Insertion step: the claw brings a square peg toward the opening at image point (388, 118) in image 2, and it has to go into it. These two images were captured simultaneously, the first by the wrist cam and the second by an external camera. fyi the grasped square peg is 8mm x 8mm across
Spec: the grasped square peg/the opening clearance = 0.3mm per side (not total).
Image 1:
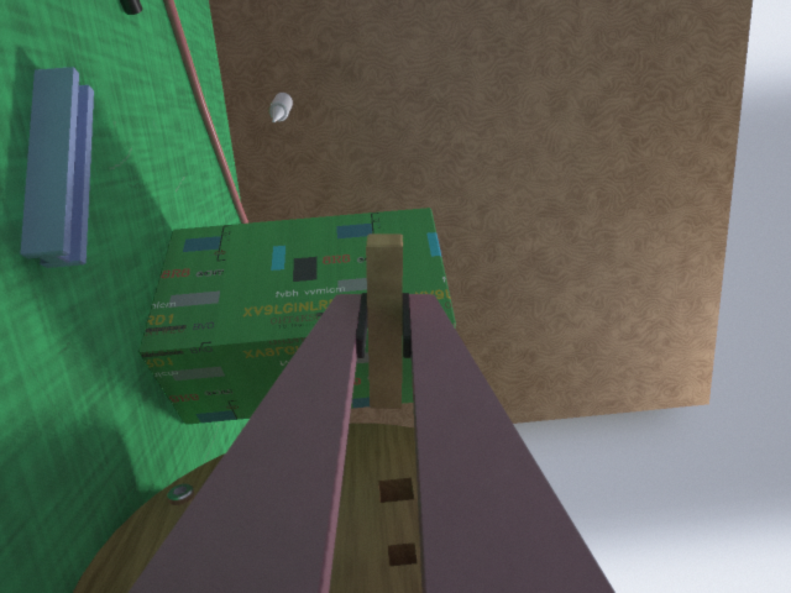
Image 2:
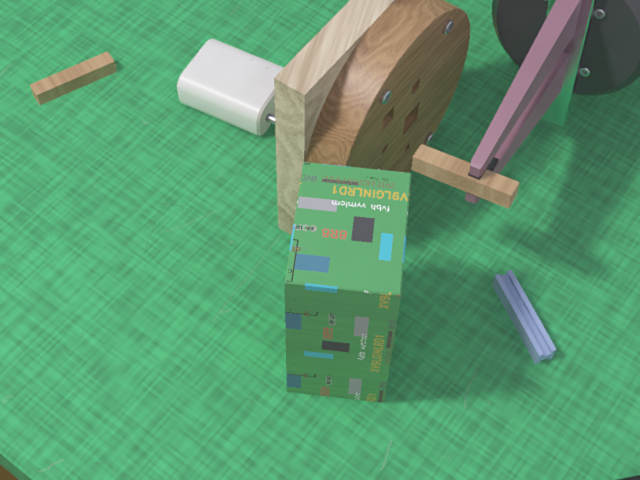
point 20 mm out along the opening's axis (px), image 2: (428, 140)
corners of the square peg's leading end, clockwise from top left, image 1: (371, 390), (401, 390), (401, 408), (369, 408)
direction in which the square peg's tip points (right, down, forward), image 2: [-0.87, -0.38, 0.31]

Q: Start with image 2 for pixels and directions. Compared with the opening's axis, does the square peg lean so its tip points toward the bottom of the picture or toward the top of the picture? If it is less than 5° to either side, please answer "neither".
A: down
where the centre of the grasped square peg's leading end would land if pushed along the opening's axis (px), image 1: (392, 466)
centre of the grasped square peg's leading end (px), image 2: (416, 156)
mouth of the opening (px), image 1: (396, 489)
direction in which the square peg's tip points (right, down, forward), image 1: [0.00, 0.90, 0.43]
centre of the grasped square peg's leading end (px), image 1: (386, 399)
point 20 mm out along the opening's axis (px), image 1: (389, 420)

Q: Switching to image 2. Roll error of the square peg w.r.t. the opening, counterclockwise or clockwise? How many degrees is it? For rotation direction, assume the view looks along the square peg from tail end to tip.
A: clockwise, 4°
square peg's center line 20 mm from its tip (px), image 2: (460, 174)

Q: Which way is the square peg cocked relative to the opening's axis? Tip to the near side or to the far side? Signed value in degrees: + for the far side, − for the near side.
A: -1
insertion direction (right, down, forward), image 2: [-0.81, -0.49, 0.30]
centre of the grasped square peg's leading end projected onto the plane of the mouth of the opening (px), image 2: (374, 133)

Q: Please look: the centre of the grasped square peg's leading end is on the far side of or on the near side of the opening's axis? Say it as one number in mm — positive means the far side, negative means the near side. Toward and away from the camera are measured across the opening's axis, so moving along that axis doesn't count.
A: -5

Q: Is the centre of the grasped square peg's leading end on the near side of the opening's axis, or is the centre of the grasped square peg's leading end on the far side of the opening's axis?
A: near side
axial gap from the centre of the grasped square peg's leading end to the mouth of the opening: 20 mm

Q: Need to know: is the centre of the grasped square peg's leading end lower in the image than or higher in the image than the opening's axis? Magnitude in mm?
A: lower, 8 mm

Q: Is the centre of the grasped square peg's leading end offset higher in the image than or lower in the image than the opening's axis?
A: lower
